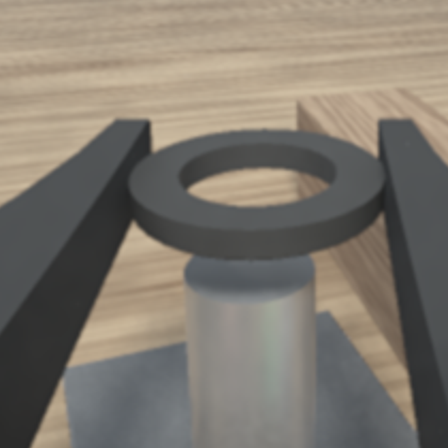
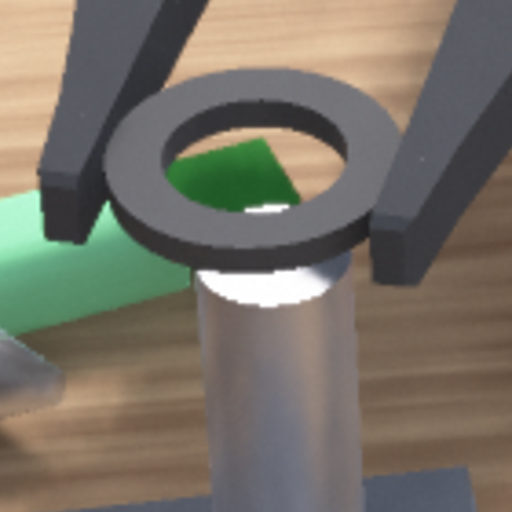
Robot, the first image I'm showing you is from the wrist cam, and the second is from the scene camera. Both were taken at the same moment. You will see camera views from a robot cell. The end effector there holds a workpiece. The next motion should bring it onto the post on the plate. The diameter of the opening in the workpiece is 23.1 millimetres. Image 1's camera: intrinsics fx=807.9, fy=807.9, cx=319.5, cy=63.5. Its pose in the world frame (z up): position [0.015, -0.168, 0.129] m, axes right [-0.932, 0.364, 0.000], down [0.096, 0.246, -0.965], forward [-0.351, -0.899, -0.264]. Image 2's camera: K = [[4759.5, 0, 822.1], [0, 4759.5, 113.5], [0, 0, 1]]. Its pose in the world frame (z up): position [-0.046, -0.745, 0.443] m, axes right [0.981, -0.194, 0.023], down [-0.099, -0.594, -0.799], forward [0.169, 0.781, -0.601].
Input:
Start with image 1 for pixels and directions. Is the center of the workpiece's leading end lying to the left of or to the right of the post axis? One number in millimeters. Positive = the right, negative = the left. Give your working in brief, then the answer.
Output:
Lower end at x=258, y=199, post at x=249, y=268
Gap along the axis ≈ 11.2 mm
Pushed straight on, it lands at x=260, y=267
Its miss has a component of 10.8 px to the right
Scale that way ≈ 6.65 px/mm
Offset = 10.8 / 6.65 = 1.6 mm
Final answer: 1.6

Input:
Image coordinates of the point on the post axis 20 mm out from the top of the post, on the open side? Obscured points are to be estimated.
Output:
x=246, y=143

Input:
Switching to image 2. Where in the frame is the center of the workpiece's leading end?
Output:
x=256, y=183

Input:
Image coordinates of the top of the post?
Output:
x=273, y=255

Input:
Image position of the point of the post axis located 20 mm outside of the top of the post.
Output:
x=265, y=128

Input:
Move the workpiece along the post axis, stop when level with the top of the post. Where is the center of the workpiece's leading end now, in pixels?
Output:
x=260, y=253
